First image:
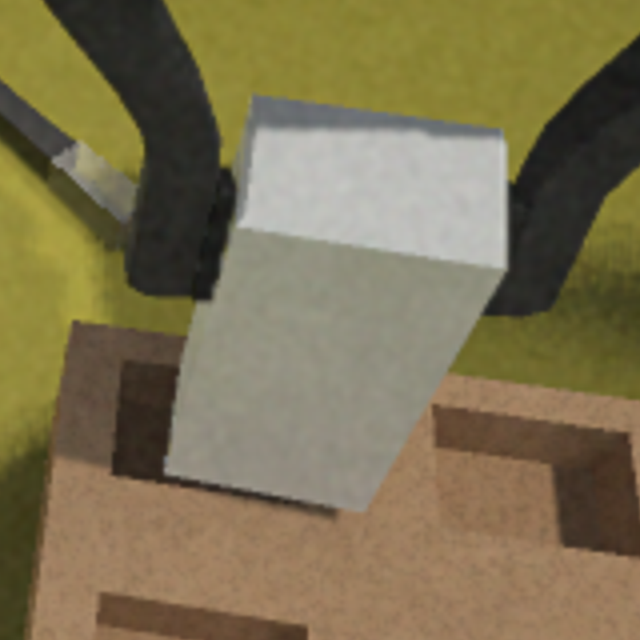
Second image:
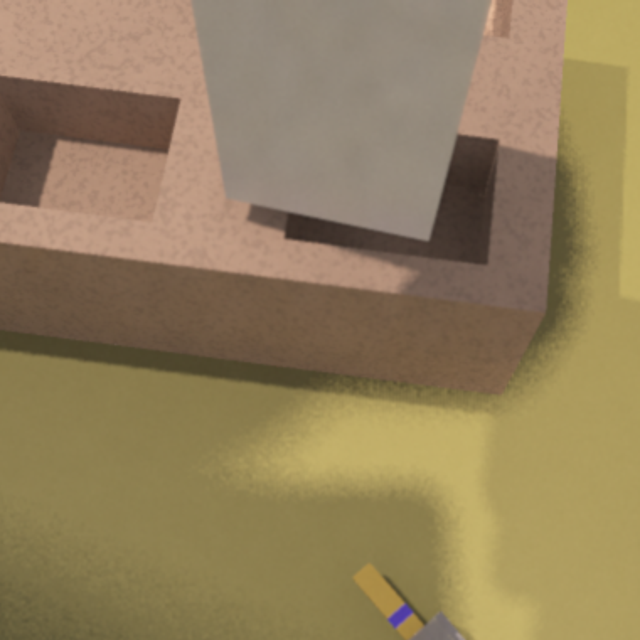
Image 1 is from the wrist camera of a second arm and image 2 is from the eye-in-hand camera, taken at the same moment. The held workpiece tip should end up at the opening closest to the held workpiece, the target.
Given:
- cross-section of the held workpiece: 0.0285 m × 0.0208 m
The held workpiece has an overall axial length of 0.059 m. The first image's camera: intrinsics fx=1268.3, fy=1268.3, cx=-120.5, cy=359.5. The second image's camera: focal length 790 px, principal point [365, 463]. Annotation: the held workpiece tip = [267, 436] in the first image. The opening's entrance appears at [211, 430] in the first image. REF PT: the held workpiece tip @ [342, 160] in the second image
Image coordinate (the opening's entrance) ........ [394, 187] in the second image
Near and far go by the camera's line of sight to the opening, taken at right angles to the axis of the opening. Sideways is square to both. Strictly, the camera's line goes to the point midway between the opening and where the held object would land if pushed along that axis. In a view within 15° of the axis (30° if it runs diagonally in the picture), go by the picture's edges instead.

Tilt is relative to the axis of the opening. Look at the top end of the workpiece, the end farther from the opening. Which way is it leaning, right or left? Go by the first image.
Left
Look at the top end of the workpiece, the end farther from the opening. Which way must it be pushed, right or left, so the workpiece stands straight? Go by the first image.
Right
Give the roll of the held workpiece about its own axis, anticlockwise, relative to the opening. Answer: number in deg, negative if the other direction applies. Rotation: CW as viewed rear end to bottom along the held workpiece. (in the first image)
-4
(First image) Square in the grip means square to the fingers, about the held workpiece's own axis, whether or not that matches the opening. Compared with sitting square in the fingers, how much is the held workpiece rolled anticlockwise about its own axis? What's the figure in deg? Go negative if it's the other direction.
-11
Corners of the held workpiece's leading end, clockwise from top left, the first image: [185, 368], [362, 400], [356, 509], [170, 472]
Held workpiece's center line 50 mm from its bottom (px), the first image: [354, 221]
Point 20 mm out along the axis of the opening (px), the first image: [240, 359]
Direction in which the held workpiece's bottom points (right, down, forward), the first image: [0.05, 0.56, 0.83]
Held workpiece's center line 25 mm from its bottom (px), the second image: [350, 18]
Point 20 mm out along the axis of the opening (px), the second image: [405, 86]
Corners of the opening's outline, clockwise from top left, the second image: [305, 114], [499, 139], [487, 265], [283, 239]
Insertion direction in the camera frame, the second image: [-0.03, 0.28, 0.96]
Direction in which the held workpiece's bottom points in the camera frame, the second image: [-0.07, 0.27, 0.96]
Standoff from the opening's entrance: 3 mm
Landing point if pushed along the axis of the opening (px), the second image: [342, 173]
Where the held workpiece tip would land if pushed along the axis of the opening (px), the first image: [263, 445]
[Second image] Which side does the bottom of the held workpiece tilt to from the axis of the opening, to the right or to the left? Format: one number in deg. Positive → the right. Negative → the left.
-2
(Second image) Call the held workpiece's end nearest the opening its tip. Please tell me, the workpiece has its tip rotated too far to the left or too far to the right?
Too far to the left.
